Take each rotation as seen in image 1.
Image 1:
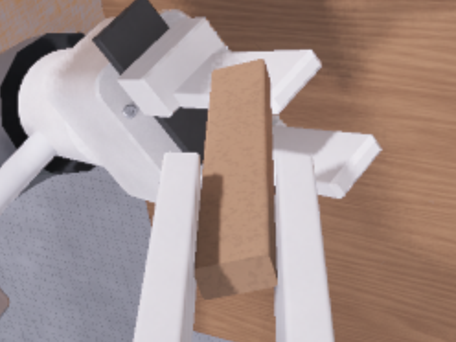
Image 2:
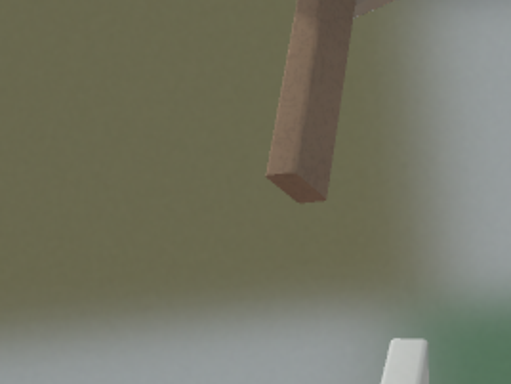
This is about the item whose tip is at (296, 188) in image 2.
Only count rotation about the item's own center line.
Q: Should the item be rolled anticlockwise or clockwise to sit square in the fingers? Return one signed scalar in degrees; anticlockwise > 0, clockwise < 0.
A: -17
